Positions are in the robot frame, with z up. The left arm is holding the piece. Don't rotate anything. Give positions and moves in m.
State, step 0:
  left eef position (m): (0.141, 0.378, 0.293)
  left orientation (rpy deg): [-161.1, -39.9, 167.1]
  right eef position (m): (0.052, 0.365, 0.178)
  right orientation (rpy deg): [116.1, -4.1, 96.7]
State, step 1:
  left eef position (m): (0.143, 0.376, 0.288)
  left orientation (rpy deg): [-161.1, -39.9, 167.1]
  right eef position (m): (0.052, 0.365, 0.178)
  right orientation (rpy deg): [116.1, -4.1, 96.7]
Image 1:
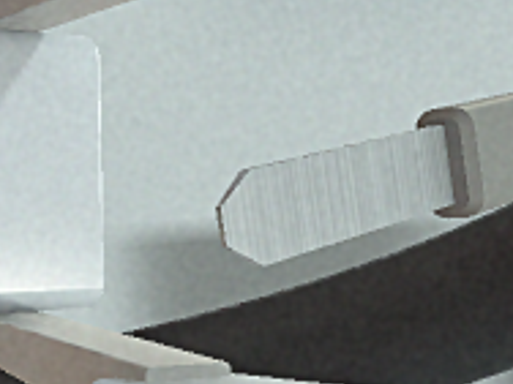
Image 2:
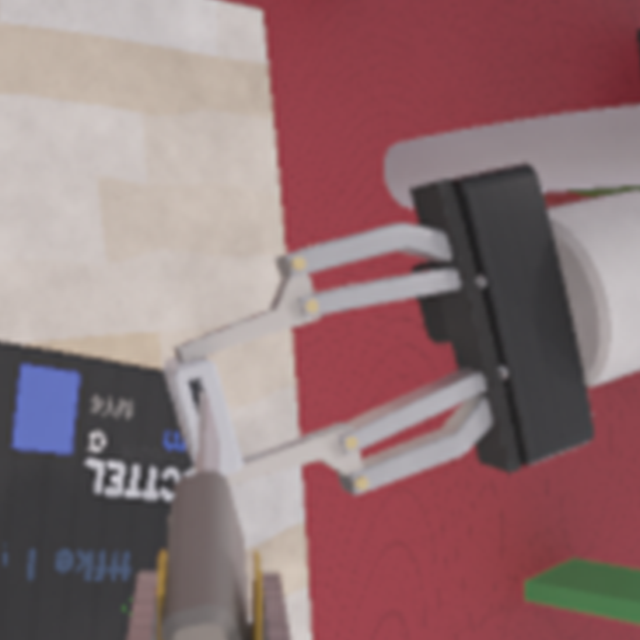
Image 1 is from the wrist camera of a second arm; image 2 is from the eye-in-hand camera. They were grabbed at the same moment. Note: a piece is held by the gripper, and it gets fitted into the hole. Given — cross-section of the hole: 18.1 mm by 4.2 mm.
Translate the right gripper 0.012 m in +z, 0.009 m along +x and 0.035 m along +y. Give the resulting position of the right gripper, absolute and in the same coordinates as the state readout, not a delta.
(0.061, 0.400, 0.190)
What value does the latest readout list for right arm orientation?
[116.1, -4.1, 96.7]
